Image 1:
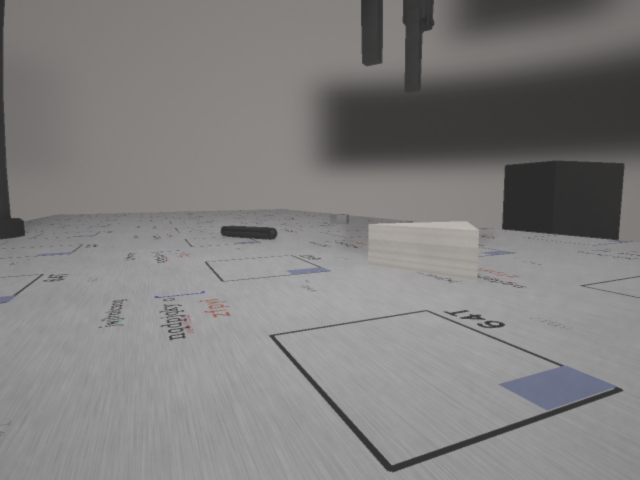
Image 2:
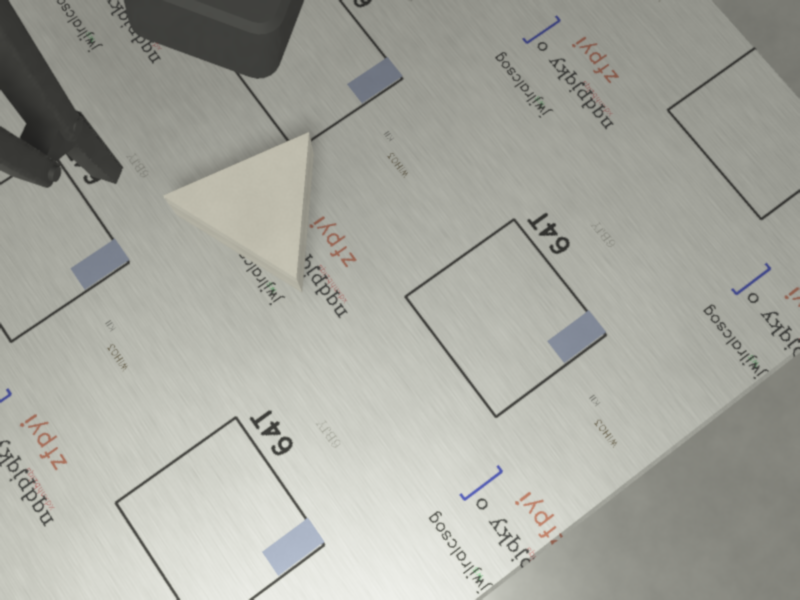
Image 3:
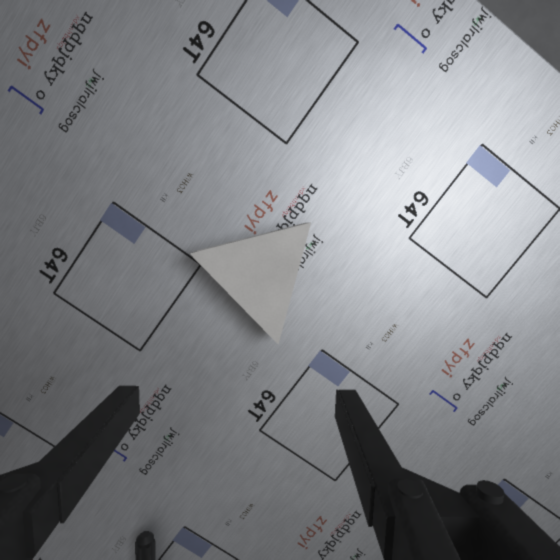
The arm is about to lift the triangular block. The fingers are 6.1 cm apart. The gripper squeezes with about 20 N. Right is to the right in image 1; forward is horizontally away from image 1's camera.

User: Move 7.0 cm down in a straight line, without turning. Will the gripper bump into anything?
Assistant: No
